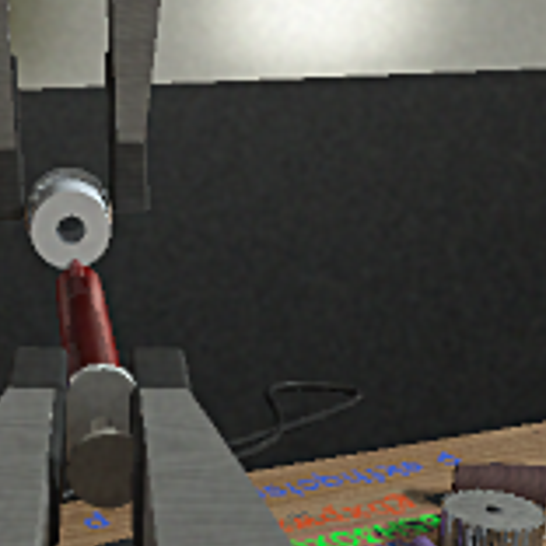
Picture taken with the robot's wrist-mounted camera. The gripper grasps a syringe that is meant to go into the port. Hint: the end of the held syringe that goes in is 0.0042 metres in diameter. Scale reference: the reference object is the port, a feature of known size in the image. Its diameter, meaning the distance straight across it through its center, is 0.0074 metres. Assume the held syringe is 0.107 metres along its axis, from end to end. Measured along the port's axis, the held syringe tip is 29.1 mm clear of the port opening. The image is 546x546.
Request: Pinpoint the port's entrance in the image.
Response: (70, 230)
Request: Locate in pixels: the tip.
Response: (74, 266)
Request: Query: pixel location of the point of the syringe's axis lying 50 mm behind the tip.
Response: (86, 338)
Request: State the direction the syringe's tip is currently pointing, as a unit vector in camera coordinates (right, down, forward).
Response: [-0.01, -0.38, 0.92]
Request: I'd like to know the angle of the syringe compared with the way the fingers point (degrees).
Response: 4 degrees
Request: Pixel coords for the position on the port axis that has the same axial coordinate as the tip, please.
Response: (75, 260)
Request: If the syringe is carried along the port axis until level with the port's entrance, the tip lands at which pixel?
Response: (70, 235)
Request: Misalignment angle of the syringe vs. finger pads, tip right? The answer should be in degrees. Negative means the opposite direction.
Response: -4
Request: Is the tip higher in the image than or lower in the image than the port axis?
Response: lower
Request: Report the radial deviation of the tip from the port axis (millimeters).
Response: 1.4 mm
